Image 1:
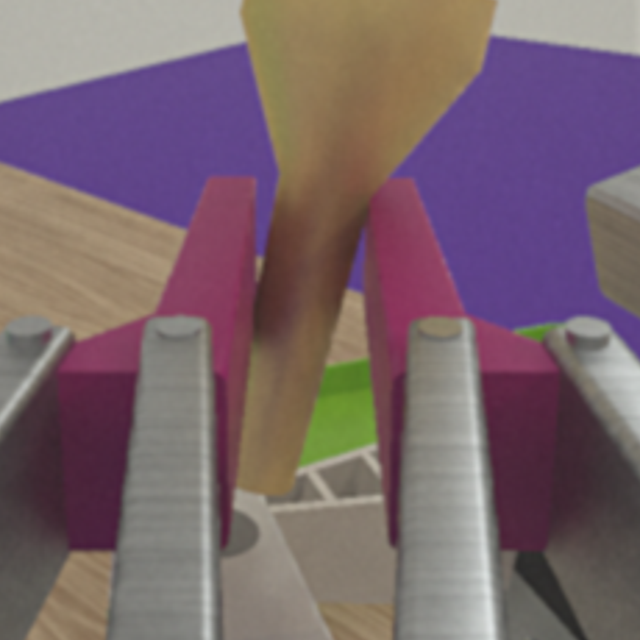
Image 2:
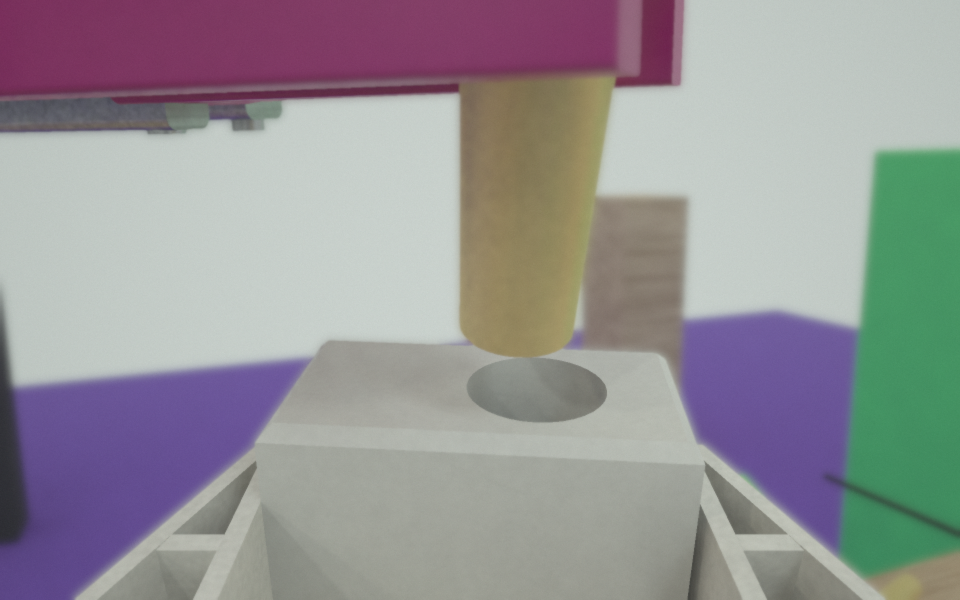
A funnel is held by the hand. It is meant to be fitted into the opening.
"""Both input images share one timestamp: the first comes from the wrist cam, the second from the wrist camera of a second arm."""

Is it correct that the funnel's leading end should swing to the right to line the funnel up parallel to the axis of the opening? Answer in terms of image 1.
Yes
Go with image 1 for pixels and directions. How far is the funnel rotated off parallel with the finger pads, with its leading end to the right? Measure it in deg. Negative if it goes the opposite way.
-12.7
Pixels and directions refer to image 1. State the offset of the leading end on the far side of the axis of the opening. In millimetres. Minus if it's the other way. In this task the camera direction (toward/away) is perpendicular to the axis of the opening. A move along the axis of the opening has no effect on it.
-0.6
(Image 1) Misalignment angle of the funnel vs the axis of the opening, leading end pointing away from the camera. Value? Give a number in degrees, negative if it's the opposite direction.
-5.0
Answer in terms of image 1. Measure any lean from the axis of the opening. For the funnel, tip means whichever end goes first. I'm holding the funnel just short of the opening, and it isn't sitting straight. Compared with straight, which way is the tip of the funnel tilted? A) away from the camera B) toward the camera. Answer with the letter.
B
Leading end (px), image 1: (256, 478)
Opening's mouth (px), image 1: (210, 530)
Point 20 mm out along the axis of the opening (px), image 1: (221, 407)
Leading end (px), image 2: (516, 325)
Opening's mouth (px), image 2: (536, 387)
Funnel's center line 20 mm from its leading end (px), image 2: (533, 119)
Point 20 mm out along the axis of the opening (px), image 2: (543, 204)
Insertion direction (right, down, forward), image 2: [-0.01, 0.94, 0.35]
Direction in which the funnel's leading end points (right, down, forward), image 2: [-0.05, 0.87, 0.49]
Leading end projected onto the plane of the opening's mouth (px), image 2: (513, 412)
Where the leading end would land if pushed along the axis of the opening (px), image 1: (250, 535)
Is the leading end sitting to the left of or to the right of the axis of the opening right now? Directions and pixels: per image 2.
Left
